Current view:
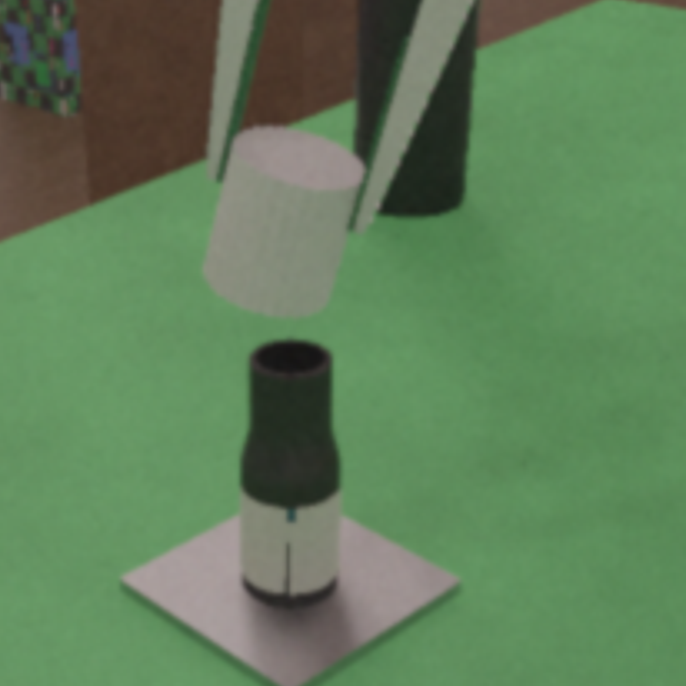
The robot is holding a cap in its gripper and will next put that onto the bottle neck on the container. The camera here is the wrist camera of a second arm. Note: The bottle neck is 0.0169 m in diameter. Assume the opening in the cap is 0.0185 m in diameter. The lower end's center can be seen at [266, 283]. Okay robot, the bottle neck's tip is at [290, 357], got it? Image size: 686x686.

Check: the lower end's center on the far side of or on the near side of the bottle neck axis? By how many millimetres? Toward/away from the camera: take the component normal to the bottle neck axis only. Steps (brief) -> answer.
Lower end at [266, 283], bottle neck at [290, 357]
Gap along the axis ≈ 18.6 mm
Pushed straight on, it lands at [266, 371]
Its miss has a component of 14.2 px to the near side
Scale that way ≈ 2.38 px/mm
Offset = 14.2 / 2.38 = 6.0 mm
So: 6.0 mm to the near side
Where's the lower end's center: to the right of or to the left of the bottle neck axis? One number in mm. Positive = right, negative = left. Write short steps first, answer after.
Lower end at [266, 283], bottle neck at [290, 357]
Gap along the axis ≈ 18.6 mm
Pushed straight on, it lands at [266, 371]
Its miss has a component of 24.0 px left
Scale that way ≈ 5.13 px/mm
Offset = 24.0 / 5.13 = 4.7 mm
So: -4.7
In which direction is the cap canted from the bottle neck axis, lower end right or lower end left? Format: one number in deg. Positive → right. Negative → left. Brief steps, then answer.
Lower end at [266, 283]
20 mm back along its center line: [292, 185]
If it were straight, that would be at [265, 179]
The difference has a component of 26.8 px right
At about 5.61 px/mm, that's 26.8 / 5.61 = 4.8 mm
Its top leans asin(4.8 / 20) = 14° that way, so its lower end points left
So: -14
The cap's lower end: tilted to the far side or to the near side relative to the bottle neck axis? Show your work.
If it were straight, the cap would be seen about 66° from end-on
It's seen about 62° from end-on
Its top leans 66 - 62 = 4° to the near side, so its lower end points to the far side
So: far side
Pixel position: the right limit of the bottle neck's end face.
[333, 357]
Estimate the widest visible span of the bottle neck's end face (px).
85
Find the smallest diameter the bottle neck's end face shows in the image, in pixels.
39
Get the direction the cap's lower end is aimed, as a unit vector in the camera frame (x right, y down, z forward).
[-0.22, 0.77, 0.59]
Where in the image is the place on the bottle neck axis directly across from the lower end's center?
[291, 269]
